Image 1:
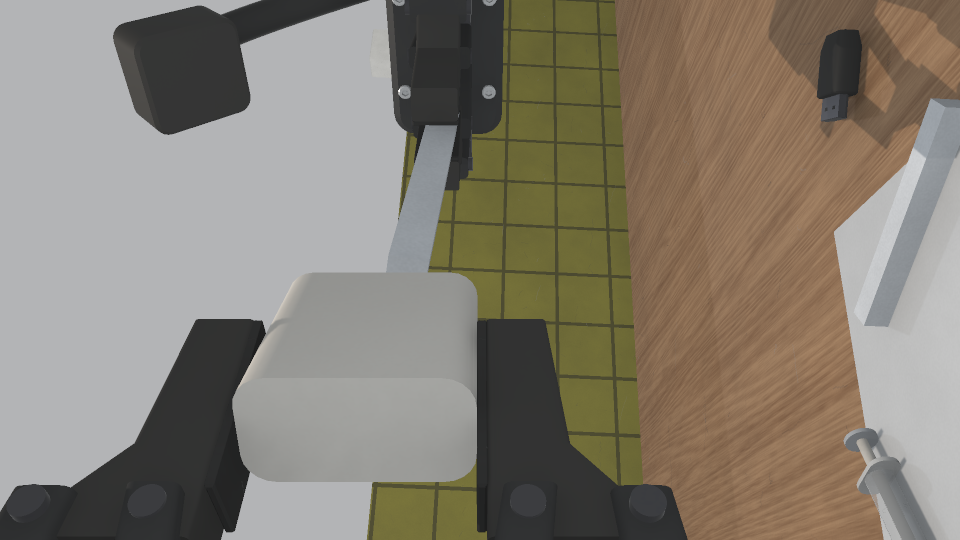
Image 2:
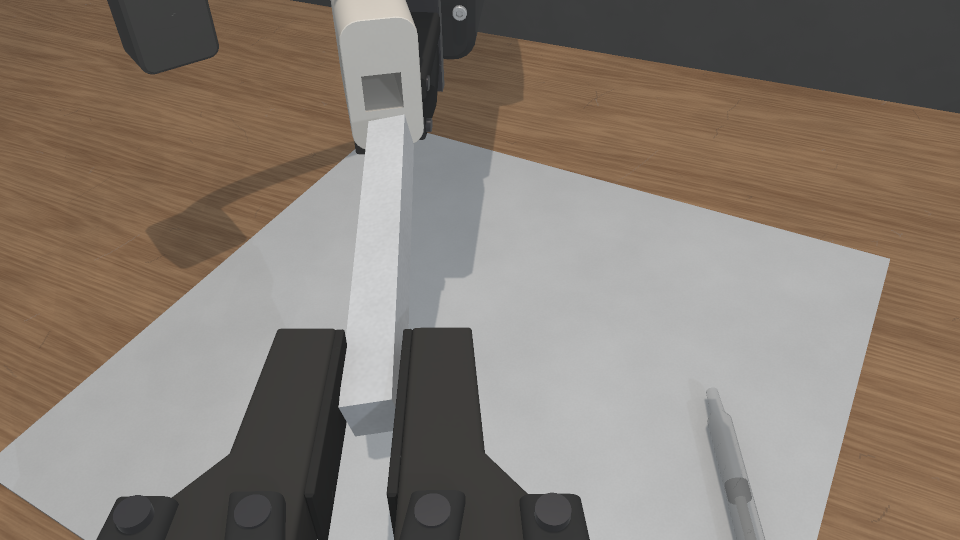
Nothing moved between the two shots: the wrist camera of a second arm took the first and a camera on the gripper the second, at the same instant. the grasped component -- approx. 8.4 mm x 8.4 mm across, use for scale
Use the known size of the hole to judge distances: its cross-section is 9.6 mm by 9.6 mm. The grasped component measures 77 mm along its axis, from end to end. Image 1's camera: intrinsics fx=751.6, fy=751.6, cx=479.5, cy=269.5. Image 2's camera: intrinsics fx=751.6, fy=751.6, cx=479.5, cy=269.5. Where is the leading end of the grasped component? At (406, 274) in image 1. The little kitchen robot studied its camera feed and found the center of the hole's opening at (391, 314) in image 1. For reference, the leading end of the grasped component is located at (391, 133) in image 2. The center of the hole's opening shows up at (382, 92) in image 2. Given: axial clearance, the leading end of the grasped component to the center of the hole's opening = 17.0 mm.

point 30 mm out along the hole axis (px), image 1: (405, 251)
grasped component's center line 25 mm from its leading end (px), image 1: (421, 213)
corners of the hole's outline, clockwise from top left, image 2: (361, 76), (400, 72), (403, 107), (365, 112)
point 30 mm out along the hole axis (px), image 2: (400, 158)
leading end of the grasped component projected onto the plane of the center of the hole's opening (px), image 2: (382, 97)
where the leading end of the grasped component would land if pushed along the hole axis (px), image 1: (398, 313)

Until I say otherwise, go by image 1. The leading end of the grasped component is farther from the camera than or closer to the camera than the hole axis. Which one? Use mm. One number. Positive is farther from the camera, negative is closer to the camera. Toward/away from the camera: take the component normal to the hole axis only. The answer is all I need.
-1

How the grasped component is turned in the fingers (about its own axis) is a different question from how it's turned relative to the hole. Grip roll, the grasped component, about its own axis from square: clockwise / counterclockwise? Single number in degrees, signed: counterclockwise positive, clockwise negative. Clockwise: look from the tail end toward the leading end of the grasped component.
10.2

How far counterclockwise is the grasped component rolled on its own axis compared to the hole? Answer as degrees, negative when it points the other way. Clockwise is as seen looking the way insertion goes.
10.6

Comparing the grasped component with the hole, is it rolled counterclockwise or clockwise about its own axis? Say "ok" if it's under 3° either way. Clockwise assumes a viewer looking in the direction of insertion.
counterclockwise

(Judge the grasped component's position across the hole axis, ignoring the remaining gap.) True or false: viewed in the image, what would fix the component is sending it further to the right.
False

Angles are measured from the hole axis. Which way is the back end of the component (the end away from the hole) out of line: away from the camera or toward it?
Toward it

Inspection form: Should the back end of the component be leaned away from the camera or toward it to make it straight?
The back end should be leaned 10.5° away from the camera.

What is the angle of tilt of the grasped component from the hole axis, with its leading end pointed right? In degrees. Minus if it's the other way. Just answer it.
-0.9

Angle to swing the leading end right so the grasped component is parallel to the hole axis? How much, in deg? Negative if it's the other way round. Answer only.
0.9

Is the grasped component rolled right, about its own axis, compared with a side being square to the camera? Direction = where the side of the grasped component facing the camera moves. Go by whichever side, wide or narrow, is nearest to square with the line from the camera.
no

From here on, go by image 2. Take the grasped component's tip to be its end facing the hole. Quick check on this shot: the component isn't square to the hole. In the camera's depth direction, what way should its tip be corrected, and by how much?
Away from the camera, 2.0°

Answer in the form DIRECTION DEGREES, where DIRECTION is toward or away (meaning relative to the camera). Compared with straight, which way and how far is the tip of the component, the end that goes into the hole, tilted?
toward 2.0
